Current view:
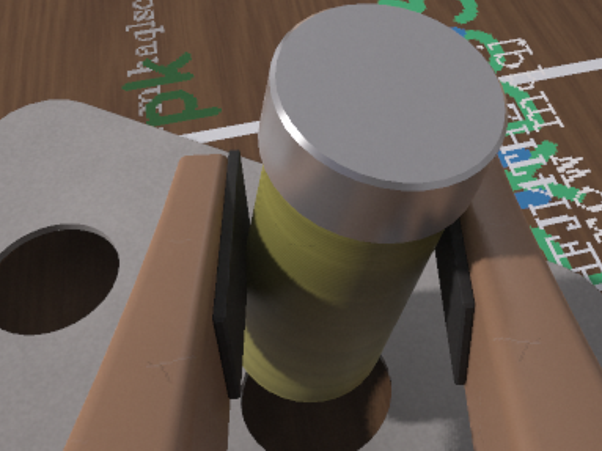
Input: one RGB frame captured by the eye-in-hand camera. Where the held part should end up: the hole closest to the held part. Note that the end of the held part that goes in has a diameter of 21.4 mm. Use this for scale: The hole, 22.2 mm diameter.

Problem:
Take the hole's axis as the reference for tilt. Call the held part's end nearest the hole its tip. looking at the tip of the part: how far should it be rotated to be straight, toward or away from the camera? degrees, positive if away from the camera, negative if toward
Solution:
-9°

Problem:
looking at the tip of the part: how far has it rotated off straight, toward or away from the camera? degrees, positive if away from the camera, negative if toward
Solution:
+9°

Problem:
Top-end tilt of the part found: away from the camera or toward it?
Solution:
The top end is tilted 9° toward the camera.

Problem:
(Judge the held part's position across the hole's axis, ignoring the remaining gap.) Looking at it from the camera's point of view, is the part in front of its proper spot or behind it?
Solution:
behind

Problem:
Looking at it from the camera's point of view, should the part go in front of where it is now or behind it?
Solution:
front

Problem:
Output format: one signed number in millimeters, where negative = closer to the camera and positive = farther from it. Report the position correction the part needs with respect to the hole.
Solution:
-3

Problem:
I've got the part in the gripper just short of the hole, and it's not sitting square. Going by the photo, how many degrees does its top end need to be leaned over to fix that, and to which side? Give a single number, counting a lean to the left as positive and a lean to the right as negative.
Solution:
12°
